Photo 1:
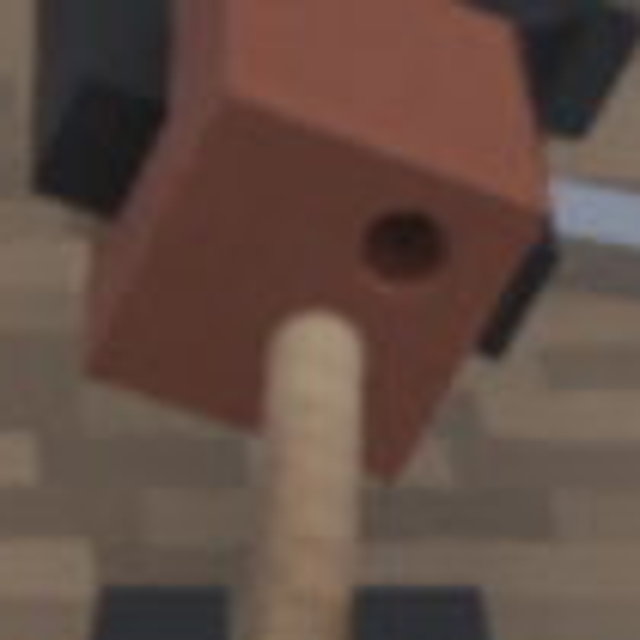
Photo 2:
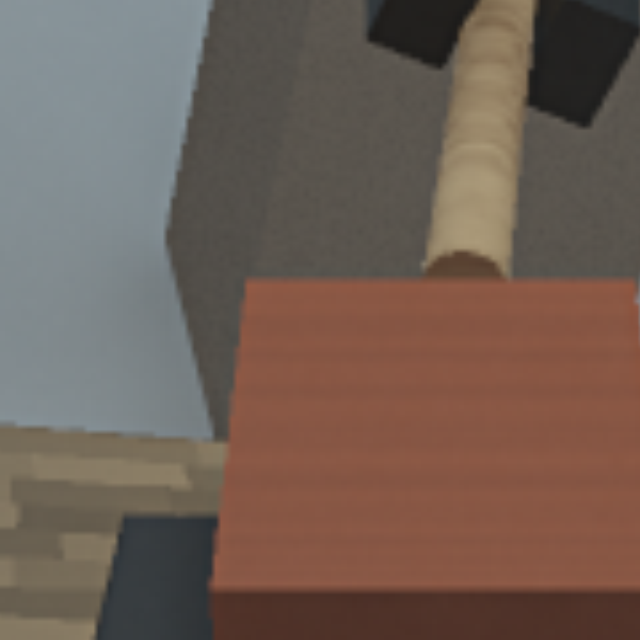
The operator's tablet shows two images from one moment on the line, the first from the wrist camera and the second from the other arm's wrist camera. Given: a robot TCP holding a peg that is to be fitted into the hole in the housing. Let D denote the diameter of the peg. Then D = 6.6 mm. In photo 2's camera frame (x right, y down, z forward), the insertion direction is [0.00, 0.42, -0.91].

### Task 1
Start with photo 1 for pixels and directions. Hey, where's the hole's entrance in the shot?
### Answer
(403, 251)

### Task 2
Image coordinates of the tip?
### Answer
(316, 353)

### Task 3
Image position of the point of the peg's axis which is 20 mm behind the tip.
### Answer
(306, 521)

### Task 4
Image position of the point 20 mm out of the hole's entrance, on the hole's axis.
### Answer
(424, 414)

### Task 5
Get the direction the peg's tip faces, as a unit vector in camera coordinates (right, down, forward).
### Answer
[0.04, -0.31, 0.95]

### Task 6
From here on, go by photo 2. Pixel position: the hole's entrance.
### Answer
(374, 364)

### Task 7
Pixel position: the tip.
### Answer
(464, 285)

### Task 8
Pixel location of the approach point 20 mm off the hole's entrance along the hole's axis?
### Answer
(379, 200)

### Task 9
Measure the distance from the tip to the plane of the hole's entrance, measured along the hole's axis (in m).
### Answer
0.0129

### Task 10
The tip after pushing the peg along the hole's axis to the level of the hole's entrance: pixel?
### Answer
(467, 396)

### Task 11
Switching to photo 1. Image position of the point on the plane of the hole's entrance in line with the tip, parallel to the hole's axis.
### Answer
(308, 252)

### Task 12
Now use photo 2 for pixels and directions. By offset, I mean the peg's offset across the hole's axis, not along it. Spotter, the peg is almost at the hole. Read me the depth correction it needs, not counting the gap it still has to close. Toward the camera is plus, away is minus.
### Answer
+2.9 mm

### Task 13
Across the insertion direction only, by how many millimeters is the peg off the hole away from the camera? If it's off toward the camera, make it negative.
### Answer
+2.9 mm

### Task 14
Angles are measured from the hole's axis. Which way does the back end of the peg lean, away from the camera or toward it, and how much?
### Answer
Toward the camera, 2 degrees.

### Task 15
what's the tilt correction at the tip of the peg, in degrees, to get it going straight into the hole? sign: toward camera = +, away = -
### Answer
+2°

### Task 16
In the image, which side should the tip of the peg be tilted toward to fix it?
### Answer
Right

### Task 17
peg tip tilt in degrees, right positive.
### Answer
-5

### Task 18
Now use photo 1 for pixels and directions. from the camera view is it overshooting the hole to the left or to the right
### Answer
to the left

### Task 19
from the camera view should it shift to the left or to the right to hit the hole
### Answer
to the right

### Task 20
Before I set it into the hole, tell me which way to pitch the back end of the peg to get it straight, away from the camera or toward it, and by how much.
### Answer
Away from the camera by 4°

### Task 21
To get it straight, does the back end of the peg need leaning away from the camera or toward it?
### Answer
Away from the camera
